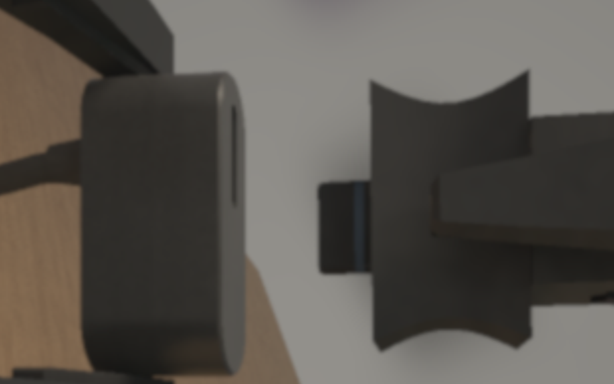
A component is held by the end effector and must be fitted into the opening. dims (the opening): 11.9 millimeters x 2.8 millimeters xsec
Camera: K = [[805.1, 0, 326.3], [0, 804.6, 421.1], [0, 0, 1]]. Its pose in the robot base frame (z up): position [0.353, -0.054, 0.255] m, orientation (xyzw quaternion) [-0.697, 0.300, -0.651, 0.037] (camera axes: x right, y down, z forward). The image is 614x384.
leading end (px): (318, 229)
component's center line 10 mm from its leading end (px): (399, 225)
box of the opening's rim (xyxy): [231, 101, 237, 210]
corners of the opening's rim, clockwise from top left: (231, 101), (237, 110), (237, 210), (231, 204)
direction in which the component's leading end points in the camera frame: [-0.99, 0.01, 0.13]
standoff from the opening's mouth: 9 mm
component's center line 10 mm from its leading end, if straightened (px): (399, 226)
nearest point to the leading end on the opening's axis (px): (310, 153)
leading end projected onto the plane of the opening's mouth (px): (248, 231)
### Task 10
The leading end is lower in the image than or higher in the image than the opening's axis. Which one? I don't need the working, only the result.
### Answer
lower
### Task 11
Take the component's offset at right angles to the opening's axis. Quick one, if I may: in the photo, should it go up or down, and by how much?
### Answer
Up, 9 mm
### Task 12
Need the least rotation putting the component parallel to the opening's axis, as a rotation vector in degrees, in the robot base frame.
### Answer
[1, 0, 0]
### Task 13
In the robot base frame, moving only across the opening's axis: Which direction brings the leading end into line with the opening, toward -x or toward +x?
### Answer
-x
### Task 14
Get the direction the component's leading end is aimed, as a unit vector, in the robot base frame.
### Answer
[0.14, 0.41, -0.90]
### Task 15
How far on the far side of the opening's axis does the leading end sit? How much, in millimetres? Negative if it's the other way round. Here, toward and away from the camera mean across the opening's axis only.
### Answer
+6
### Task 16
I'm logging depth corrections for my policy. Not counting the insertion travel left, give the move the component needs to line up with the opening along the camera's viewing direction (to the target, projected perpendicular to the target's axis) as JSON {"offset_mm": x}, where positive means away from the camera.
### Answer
{"offset_mm": -6}
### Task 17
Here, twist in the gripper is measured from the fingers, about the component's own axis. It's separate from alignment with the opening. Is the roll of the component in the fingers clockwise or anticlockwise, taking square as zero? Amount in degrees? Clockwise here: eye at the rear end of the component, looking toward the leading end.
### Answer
0.0 deg
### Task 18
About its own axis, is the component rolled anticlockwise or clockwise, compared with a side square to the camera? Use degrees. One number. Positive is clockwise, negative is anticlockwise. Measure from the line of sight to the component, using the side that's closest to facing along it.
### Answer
+13.7
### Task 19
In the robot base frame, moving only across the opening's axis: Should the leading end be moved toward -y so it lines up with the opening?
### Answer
no
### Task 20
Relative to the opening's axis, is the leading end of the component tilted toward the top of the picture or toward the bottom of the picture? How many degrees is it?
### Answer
down, 0.7 deg
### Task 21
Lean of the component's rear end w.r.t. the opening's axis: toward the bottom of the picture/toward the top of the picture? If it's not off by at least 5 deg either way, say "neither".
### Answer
neither
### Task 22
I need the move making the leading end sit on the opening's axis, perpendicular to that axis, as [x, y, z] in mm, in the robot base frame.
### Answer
[-4.6, 8.6, 3.3]
